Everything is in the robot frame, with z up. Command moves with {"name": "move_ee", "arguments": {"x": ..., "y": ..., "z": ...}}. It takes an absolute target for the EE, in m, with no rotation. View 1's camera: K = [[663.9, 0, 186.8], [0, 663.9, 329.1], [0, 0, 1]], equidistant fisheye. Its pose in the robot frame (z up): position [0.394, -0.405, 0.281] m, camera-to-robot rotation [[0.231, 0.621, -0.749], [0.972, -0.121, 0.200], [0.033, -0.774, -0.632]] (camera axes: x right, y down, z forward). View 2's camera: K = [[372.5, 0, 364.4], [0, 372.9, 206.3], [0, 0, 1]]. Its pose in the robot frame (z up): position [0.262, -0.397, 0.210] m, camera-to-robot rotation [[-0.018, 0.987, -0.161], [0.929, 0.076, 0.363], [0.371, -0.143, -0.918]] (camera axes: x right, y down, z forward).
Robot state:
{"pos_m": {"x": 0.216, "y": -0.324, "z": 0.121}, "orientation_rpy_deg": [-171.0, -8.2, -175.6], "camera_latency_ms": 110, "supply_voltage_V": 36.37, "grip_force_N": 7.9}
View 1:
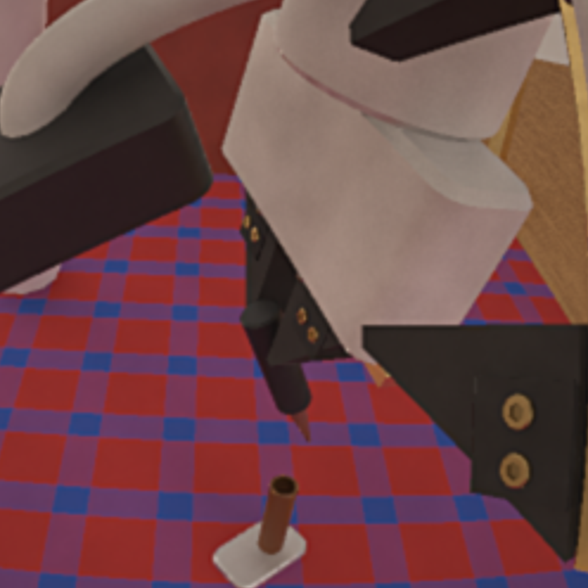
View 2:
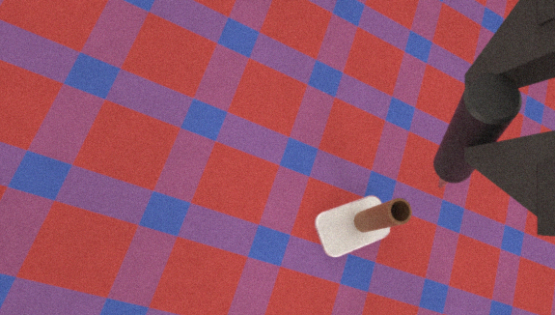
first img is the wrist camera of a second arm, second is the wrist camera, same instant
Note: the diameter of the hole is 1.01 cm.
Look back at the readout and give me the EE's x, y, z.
{"x": 0.216, "y": -0.324, "z": 0.121}
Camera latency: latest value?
110 ms
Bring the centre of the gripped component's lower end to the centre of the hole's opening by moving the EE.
{"name": "move_ee", "arguments": {"x": 0.227, "y": -0.337, "z": 0.107}}
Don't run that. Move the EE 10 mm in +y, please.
{"name": "move_ee", "arguments": {"x": 0.216, "y": -0.314, "z": 0.121}}
